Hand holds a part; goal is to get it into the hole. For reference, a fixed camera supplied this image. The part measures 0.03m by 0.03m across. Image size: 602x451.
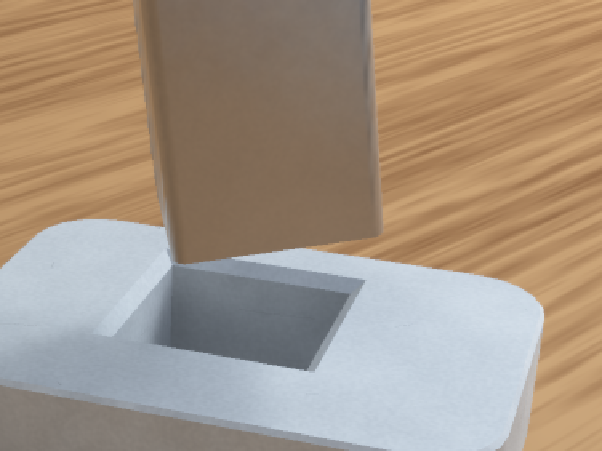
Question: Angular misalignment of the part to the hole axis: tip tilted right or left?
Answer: right
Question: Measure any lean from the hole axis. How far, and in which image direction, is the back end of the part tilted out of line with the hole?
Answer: 7.8° to the left
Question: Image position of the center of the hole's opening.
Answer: (234, 305)
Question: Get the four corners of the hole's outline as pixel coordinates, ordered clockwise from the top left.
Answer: (172, 254), (351, 282), (304, 364), (108, 330)
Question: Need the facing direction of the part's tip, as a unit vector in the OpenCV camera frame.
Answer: [0.11, 0.87, 0.48]
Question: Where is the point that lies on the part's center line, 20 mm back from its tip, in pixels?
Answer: (252, 80)
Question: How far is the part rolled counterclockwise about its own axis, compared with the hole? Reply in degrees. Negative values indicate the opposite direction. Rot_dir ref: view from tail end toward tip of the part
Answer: 23.9
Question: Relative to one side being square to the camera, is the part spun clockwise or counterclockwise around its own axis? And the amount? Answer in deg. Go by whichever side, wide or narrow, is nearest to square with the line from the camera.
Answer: 6.2° counterclockwise
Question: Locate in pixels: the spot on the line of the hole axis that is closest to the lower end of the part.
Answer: (239, 189)
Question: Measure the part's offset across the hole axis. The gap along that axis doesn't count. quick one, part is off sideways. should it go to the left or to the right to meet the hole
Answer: to the left
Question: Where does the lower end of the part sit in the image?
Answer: (264, 210)
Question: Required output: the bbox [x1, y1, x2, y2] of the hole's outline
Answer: [108, 254, 351, 364]
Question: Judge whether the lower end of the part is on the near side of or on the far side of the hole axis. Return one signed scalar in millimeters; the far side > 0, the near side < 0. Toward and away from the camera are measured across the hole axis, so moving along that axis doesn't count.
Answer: -8.1
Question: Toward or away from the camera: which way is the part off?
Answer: Toward the camera
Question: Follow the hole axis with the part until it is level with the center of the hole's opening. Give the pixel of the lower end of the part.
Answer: (258, 329)
